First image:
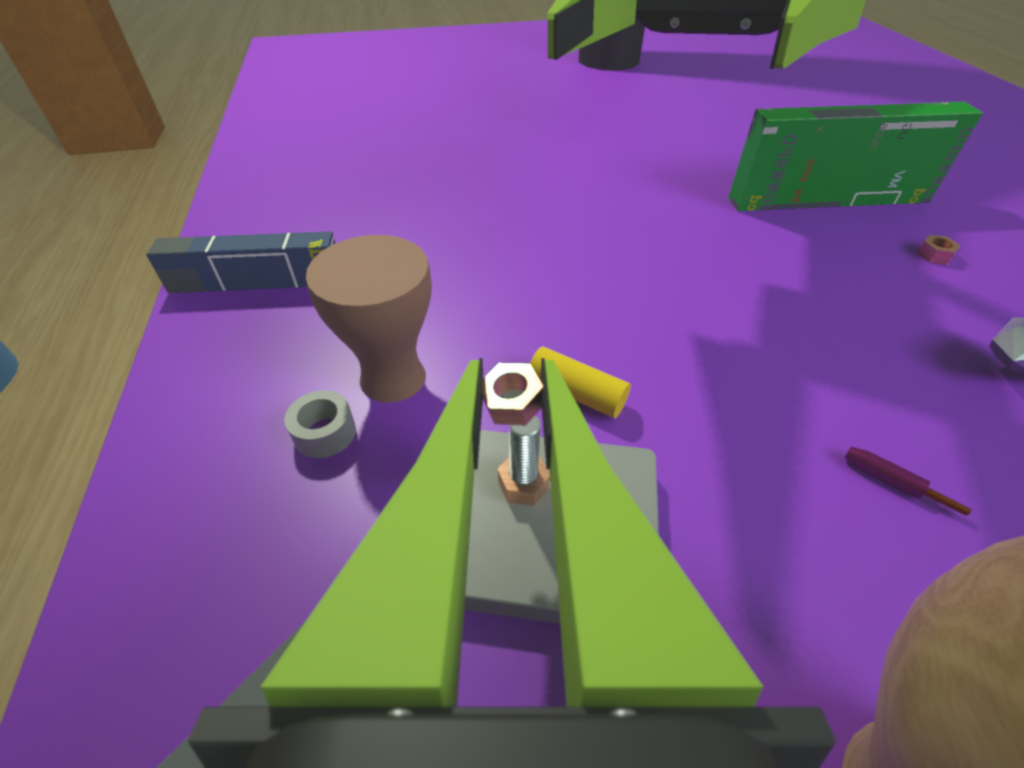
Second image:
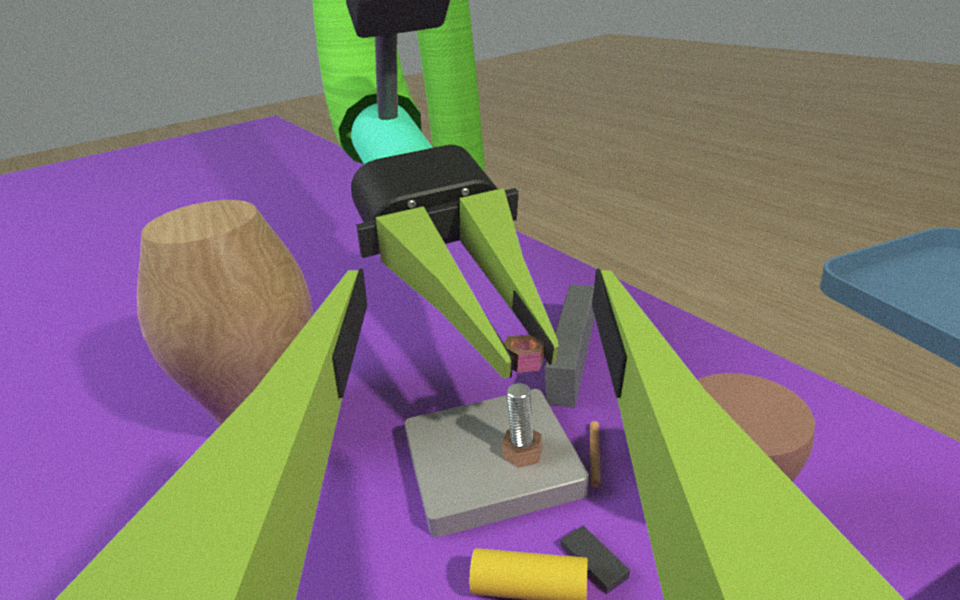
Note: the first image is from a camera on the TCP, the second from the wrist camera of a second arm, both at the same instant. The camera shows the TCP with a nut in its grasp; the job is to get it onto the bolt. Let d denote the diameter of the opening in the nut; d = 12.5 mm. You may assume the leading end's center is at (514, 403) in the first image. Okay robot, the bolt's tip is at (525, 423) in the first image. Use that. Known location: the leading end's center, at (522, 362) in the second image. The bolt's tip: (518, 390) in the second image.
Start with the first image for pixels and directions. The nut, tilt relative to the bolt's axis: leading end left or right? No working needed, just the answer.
right
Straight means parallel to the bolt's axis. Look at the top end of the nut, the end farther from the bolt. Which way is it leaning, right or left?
Left
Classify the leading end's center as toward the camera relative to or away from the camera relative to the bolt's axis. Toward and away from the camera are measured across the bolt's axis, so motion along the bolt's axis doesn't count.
toward
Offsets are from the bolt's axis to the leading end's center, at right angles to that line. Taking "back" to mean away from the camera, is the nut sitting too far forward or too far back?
too far forward
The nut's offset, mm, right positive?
-4 mm
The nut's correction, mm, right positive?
4 mm
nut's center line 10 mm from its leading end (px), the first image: (510, 385)
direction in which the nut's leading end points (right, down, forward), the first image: [0.14, 0.63, 0.76]
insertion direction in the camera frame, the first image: [0.00, 0.68, 0.73]
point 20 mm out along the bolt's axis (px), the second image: (516, 357)
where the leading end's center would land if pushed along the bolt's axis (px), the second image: (523, 385)
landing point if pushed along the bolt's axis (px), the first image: (514, 428)
